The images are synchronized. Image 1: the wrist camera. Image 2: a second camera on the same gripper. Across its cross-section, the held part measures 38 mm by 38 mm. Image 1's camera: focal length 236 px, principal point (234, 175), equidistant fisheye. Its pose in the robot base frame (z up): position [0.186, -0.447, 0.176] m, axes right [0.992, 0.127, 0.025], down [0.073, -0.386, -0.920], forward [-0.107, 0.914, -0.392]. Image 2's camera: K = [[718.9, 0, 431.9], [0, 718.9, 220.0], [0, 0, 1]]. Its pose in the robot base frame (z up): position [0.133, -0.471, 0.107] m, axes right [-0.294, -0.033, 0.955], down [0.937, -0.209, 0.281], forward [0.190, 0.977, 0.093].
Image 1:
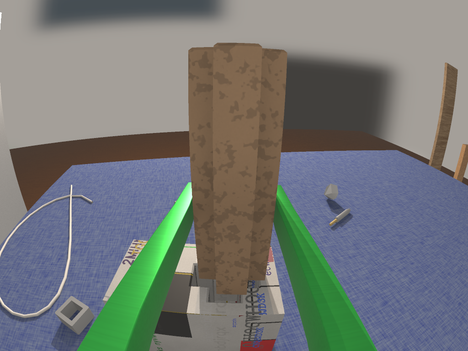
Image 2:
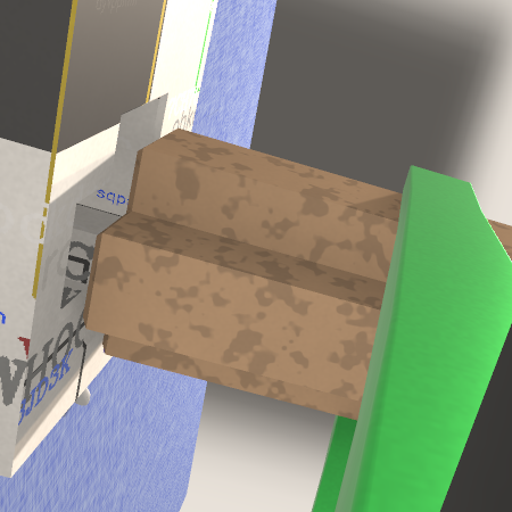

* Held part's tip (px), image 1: (232, 271)
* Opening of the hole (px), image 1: (225, 275)
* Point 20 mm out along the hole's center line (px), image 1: (225, 251)
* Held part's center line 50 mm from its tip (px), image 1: (234, 200)
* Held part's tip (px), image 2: (135, 237)
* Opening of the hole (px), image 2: (126, 218)
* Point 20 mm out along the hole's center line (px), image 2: (241, 251)
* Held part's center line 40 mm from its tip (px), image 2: (355, 298)
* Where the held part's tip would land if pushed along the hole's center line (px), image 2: (127, 235)
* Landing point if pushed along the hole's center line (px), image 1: (232, 273)

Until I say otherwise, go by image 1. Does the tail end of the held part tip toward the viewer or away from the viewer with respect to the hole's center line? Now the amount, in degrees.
0 deg

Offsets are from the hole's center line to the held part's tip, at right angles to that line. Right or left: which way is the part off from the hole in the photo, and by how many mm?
Right, 4.1 mm

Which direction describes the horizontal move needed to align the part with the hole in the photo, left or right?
Left

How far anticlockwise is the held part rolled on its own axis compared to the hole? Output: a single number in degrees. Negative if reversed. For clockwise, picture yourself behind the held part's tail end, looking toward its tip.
-1

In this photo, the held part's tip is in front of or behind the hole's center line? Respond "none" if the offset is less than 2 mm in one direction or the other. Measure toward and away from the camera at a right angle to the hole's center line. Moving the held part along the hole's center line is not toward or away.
Behind

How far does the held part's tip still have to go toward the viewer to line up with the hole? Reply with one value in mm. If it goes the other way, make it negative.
2.4
